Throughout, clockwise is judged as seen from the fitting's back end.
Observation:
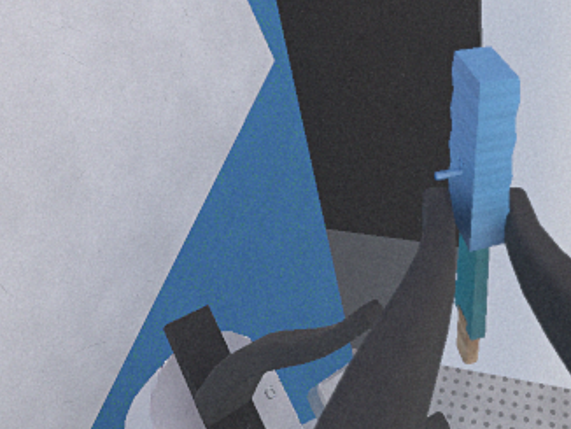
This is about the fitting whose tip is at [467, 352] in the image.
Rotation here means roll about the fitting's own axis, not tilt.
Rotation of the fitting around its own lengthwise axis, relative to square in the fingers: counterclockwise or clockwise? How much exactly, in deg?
Counterclockwise, 16°
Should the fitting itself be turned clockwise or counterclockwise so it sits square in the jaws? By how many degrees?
Clockwise, 16°
